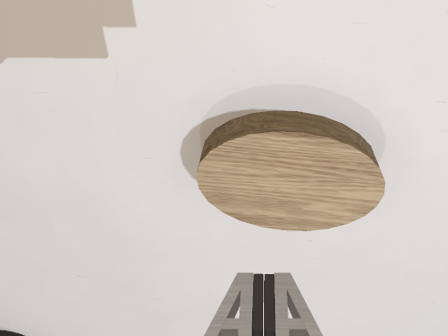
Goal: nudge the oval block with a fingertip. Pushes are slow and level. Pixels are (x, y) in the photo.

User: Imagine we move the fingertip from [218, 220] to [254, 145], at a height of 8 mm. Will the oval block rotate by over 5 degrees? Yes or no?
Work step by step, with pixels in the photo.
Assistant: In the photo, it goes mostly up.
The center of mass is at [290, 173]. Projected to the push's height, it's at [290, 167].
The push's line passes left of the center of mass.
Pushing up, left of the center of mass, turns it clockwise.
Answer: Yes
